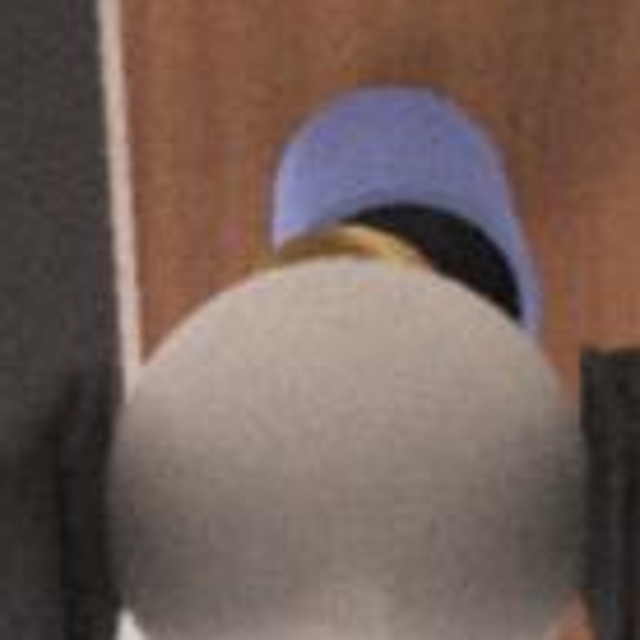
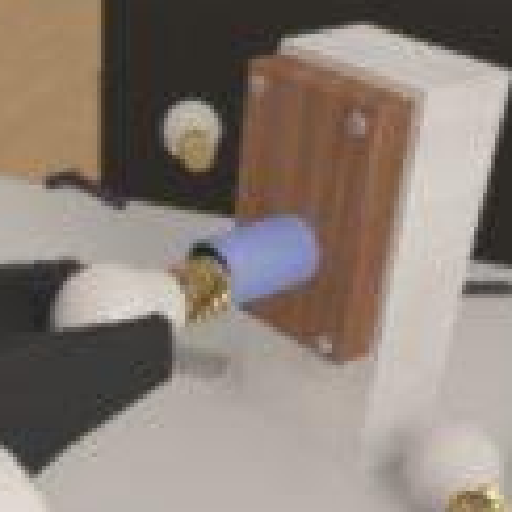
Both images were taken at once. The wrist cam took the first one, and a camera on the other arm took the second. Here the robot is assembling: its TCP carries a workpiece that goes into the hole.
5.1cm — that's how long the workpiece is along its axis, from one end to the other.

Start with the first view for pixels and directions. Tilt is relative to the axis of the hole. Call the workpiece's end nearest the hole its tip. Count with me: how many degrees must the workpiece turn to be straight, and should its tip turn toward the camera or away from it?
2 degrees, toward the camera.
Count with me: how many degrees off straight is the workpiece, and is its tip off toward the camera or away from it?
2 degrees, away from the camera.
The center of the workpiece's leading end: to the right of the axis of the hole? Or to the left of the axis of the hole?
left
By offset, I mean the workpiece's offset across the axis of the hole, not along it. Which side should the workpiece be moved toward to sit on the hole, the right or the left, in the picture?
right
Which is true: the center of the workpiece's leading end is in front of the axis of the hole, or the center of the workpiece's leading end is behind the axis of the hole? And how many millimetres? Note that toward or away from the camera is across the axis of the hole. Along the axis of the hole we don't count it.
0 mm
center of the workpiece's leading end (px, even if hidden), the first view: (342, 327)
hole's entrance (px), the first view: (404, 316)
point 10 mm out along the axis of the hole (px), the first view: (409, 360)
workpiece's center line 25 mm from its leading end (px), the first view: (346, 441)
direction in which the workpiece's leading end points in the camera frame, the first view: [-0.02, -0.28, 0.96]
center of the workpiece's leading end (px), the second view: (212, 285)
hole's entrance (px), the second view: (208, 276)
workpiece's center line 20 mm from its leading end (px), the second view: (156, 305)
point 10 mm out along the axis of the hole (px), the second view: (180, 284)
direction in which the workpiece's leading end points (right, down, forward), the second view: [0.78, -0.37, 0.51]
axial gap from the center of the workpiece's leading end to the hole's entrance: 3 mm
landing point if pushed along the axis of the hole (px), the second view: (219, 283)
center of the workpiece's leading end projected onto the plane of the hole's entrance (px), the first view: (342, 316)
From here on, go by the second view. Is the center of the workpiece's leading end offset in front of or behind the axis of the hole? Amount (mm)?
in front, 4 mm
